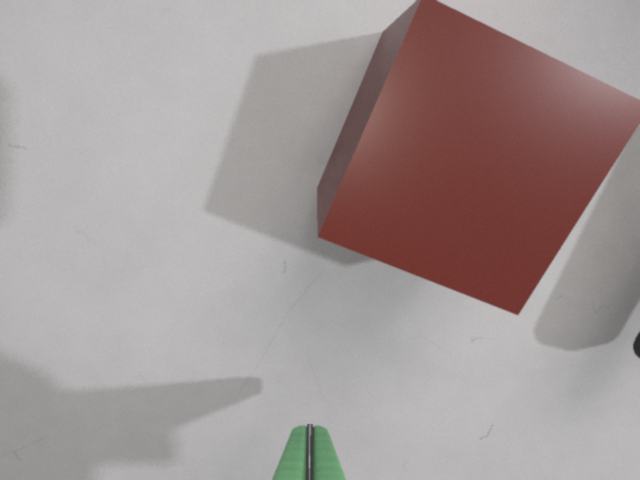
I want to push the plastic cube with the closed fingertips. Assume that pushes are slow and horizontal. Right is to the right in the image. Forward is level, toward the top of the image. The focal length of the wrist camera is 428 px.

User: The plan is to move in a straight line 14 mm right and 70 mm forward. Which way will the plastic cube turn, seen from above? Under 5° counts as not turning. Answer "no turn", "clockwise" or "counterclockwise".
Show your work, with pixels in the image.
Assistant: The push goes from [309, 432] to [363, 206].
In the image, it goes mostly up.
The center of mass is at [442, 157]. Projected to the push's height, it's at [449, 160].
The push's line passes left of the center of mass.
Pushing up, left of the center of mass, turns it clockwise.
Answer: clockwise
